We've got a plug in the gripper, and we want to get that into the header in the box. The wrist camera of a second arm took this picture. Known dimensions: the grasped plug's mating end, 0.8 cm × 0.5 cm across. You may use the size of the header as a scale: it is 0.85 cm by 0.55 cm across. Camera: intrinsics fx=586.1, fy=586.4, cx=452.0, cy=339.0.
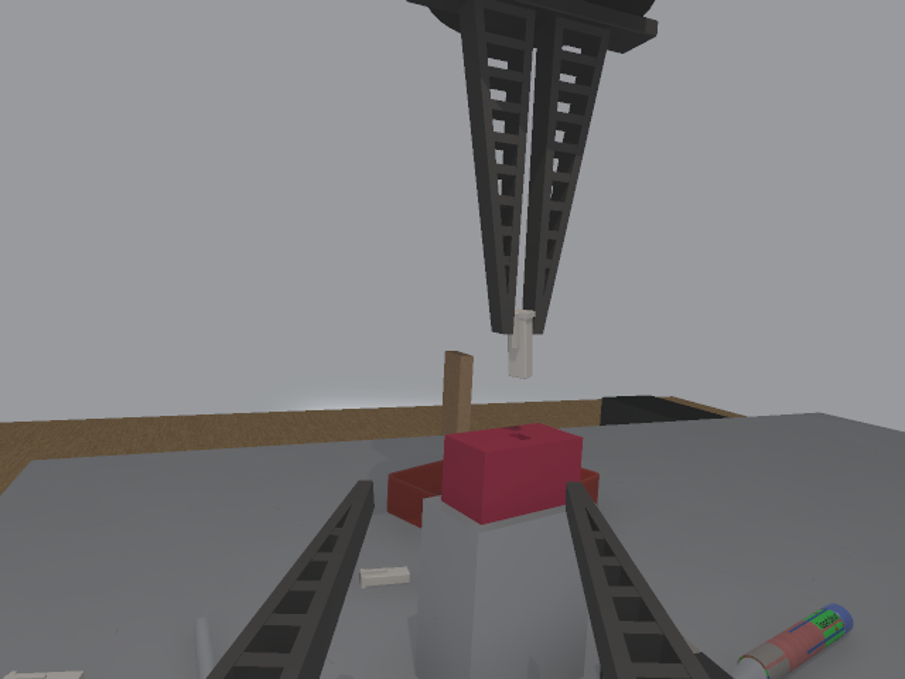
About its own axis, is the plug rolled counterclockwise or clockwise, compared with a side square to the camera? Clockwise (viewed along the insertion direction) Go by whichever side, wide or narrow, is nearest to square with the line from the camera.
Clockwise
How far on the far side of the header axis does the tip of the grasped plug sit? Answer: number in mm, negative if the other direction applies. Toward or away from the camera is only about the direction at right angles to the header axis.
-1.2
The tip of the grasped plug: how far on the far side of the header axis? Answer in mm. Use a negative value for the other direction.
-1.2
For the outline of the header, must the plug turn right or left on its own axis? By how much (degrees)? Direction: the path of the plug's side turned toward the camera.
Unclear from this view: probably between 30° left and 1° right. I'd look again from closer, or from another side.
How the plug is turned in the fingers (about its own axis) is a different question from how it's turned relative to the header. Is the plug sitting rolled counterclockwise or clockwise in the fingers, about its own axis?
Counterclockwise
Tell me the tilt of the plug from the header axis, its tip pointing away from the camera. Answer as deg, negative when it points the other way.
9
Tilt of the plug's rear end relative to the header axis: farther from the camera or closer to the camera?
Closer
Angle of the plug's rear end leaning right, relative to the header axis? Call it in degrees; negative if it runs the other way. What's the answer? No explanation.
-4
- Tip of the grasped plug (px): x=520, y=376
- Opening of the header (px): x=519, y=436
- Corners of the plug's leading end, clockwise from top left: x=507, y=376, x=514, y=372, x=533, y=376, x=526, y=379
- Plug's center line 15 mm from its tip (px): x=520, y=337
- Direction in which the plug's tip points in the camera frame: [0.03, 0.97, 0.24]
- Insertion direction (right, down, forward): [-0.05, 0.99, 0.10]
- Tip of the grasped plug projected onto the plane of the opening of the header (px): x=516, y=437
